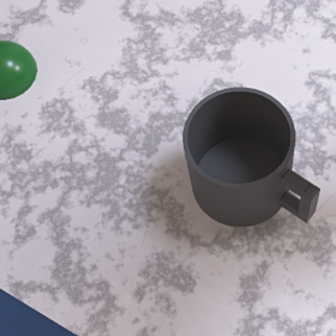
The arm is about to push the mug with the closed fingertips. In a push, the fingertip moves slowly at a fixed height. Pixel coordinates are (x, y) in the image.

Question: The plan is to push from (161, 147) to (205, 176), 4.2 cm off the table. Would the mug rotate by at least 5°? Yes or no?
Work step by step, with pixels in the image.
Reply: In the image, it goes mostly right.
The center of mass is at (246, 167).
The push's line passes below the center of mass.
Pushing right, below the center of mass, turns it counterclockwise.
Answer: Yes
